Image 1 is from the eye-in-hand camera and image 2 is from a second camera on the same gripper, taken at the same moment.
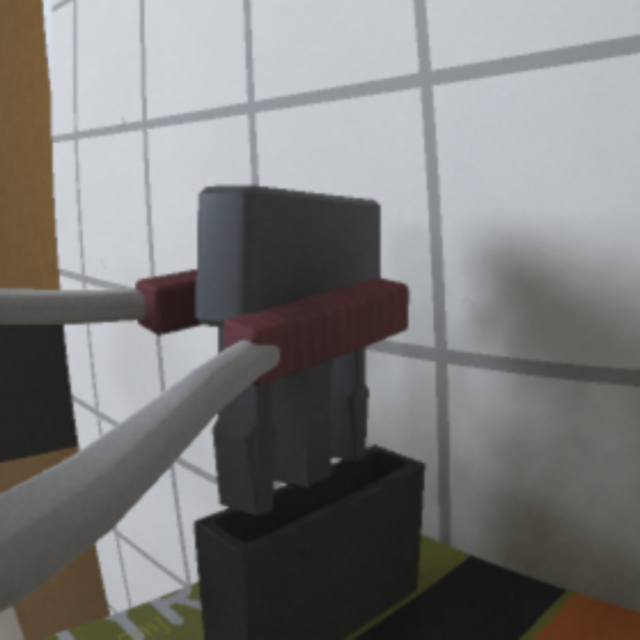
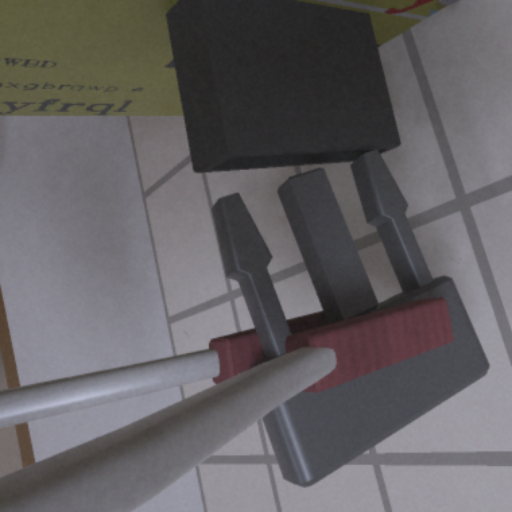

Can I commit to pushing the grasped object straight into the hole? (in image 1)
Not yet. Tilt the grasped object's back end 9.6 deg toward the camera, pivoting on its leading end. Roll it 15.6 deg clockwise, as seen from its back end. Move the grasped object 3 mm right and 2 mm away from the camera. Then push it straight in.
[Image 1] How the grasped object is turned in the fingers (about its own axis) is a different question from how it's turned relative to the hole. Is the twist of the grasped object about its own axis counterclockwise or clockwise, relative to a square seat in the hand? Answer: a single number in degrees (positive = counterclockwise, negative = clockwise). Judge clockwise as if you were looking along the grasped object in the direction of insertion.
14.8
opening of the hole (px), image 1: (318, 492)
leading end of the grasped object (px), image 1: (299, 479)
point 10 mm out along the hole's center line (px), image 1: (318, 437)
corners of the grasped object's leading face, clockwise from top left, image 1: (217, 504), (330, 450), (366, 456), (259, 515)
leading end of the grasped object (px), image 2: (299, 177)
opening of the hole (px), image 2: (307, 158)
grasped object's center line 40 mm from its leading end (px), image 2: (387, 400)
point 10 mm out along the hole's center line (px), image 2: (318, 212)
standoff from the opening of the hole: 3 mm
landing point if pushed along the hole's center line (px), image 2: (295, 158)
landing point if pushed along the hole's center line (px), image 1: (300, 498)
